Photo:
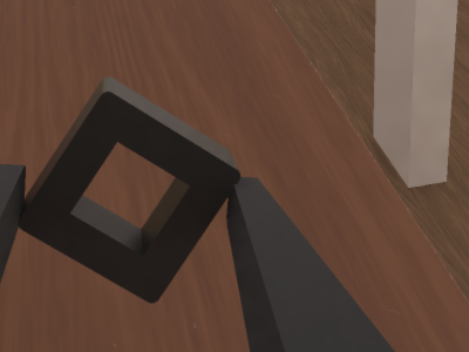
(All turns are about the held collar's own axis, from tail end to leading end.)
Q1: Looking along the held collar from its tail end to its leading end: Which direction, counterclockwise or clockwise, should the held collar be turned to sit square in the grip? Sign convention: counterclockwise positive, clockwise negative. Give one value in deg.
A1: 29

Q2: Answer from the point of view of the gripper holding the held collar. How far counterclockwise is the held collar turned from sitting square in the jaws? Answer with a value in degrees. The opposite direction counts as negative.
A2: -29

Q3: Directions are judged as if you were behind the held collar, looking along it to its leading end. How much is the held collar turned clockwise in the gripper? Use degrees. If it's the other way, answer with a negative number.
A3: 29

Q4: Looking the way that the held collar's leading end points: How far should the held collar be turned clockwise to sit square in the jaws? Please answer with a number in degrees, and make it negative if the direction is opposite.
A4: -29

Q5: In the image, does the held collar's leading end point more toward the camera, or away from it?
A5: Away
